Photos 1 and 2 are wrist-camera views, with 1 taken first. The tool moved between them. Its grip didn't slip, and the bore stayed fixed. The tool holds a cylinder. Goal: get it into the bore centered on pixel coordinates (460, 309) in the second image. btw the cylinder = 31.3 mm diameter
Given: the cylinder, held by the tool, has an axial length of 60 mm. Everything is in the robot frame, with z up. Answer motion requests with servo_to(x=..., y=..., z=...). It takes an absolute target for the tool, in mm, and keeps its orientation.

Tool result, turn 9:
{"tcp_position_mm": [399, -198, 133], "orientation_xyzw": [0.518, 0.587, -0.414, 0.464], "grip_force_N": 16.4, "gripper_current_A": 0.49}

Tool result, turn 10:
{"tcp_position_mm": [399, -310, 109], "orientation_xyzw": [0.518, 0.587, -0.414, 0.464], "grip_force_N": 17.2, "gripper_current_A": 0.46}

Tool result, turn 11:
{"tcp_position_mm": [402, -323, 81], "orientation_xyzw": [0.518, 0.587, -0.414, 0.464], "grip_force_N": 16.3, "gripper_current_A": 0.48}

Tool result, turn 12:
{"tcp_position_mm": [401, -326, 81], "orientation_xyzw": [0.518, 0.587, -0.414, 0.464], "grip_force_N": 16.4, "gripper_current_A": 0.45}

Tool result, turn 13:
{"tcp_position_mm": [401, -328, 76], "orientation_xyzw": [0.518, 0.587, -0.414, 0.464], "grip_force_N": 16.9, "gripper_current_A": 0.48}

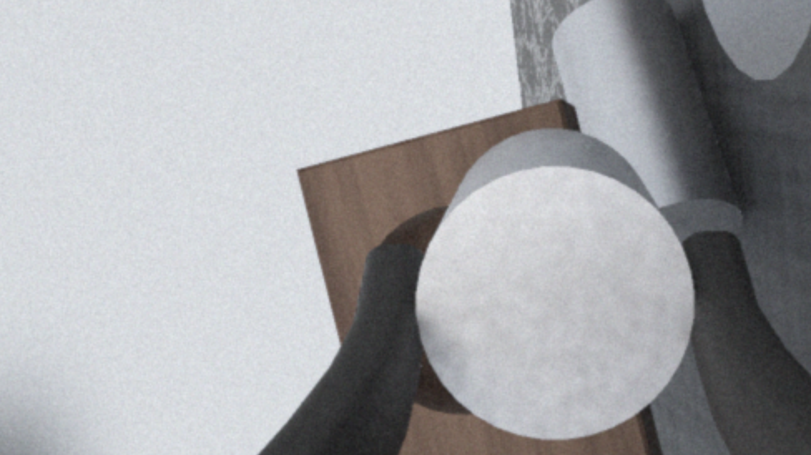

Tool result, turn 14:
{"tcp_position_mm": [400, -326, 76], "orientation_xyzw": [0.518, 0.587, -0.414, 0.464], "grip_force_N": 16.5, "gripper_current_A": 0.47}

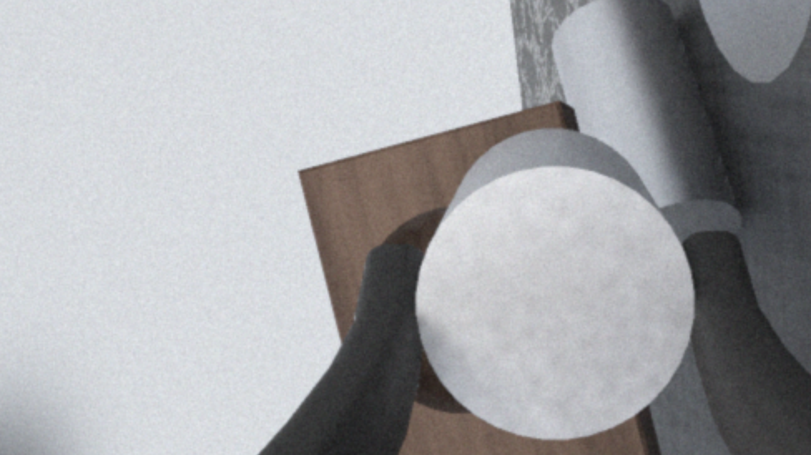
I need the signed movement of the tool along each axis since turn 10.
[1, -16, -33]
